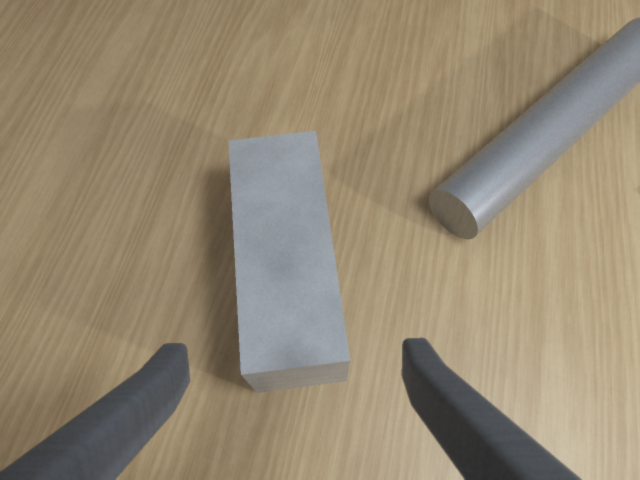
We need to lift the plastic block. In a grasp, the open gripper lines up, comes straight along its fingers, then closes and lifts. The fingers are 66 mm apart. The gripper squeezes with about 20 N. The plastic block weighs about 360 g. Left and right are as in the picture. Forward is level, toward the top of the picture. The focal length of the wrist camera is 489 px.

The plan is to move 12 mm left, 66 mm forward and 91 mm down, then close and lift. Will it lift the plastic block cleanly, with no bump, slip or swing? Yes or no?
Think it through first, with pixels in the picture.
Open fingertips: (225, 273) and (348, 270)
Their height above the table: 45 mm
Way in: clear.
The fingers overlap it by 22 mm from their tips.
Width at the pads: 52 mm
Once gripped, the pads press on it about 5° from head-on.
Weight: about 360 g
Center of mass: (287, 259)
The pads can hold that.
Answer: Yes

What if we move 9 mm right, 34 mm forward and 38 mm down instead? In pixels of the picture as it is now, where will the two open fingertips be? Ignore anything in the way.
(245, 297) and (406, 294)

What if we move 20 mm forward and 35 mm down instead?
(217, 330) and (386, 326)

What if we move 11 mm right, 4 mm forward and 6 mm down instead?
(229, 355) and (433, 351)

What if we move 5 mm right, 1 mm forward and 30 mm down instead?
(224, 377) and (404, 374)

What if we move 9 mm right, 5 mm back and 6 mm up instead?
(212, 376) and (437, 371)

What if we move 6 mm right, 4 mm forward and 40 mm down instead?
(232, 374) and (403, 371)

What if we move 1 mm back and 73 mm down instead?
(231, 400) and (380, 397)
